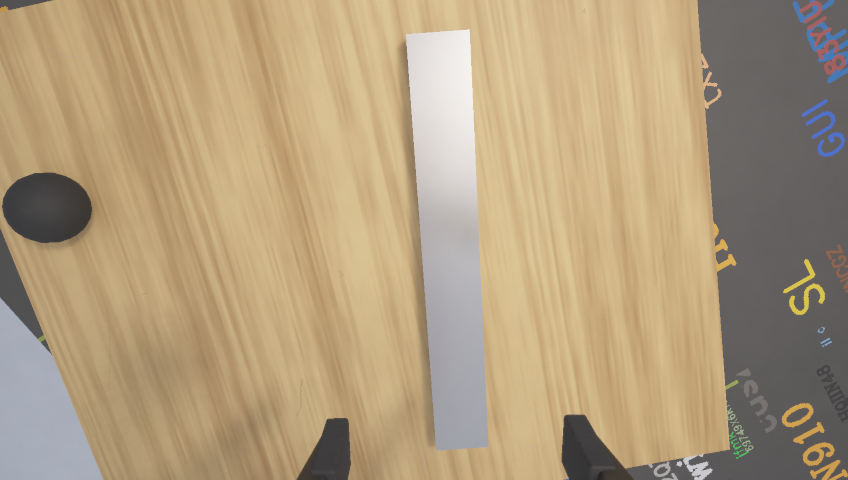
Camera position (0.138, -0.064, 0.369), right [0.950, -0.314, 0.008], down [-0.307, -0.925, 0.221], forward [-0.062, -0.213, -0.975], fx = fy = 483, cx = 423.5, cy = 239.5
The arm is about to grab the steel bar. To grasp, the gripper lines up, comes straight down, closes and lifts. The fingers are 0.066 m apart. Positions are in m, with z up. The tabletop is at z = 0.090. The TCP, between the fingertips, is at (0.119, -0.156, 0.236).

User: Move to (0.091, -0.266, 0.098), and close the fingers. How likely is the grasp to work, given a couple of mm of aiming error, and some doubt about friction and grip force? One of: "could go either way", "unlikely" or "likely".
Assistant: unlikely

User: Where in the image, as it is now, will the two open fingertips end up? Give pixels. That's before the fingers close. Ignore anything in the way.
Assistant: (399, 461) and (502, 459)

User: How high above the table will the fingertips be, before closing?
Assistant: 0.008 m

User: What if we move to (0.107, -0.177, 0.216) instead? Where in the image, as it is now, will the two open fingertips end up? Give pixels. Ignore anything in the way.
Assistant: (345, 463) and (528, 460)

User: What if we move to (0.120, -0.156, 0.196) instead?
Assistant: (368, 376) and (537, 374)
